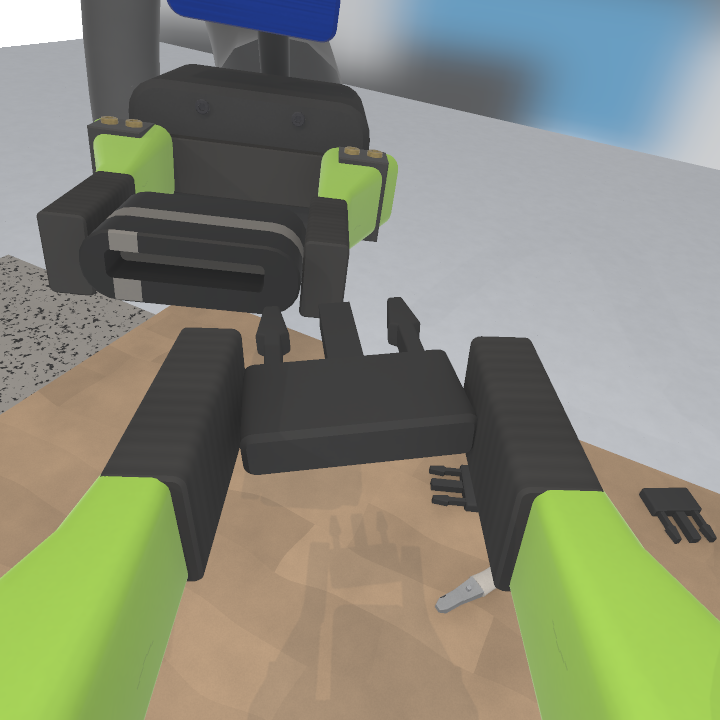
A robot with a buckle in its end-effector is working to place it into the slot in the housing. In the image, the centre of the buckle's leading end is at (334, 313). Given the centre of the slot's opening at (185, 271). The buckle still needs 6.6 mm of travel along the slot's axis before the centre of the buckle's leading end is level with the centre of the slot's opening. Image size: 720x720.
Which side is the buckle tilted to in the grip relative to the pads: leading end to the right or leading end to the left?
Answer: Left

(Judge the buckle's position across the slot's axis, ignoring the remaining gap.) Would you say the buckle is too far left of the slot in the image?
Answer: No

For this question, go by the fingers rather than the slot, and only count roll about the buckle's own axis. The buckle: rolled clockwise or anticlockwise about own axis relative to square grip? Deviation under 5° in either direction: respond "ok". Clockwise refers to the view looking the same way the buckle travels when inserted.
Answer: ok

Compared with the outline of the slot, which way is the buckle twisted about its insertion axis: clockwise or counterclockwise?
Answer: It's twisted counterclockwise.

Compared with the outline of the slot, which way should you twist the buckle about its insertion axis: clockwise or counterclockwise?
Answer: Twist it clockwise.

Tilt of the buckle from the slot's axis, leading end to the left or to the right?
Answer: Left

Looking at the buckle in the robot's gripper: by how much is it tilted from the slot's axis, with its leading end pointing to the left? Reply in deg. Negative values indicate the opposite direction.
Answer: 6

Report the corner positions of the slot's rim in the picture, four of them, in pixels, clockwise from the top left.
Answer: (103, 249), (264, 266), (263, 292), (106, 277)

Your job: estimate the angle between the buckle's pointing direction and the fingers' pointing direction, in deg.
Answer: 9°

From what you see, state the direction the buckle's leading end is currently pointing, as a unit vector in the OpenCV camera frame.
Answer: [-0.13, -0.56, 0.82]

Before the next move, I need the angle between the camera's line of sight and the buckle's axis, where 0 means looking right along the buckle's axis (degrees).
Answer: 30°

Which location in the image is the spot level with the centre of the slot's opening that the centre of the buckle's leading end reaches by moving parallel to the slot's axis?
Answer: (334, 300)

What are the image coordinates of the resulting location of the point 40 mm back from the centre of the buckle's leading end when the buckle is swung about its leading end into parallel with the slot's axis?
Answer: (332, 427)
